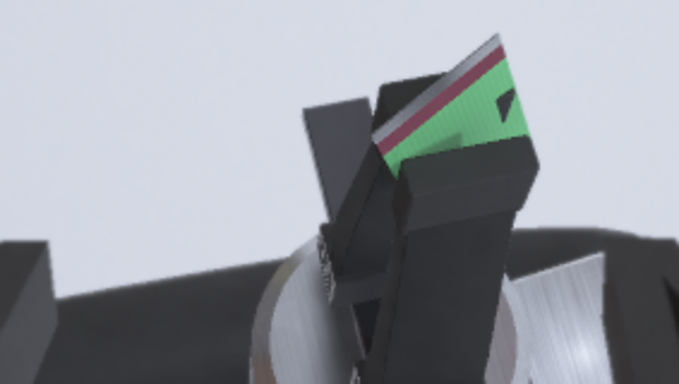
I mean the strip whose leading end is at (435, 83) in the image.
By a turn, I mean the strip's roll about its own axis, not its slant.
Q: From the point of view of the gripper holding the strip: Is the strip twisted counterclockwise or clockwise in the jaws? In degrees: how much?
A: Clockwise, 23 deg
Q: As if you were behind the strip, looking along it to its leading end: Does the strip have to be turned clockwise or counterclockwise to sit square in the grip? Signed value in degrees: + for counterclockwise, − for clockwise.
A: 23
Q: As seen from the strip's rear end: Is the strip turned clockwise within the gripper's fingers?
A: Yes
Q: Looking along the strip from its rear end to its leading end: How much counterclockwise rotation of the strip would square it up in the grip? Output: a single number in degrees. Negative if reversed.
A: 23
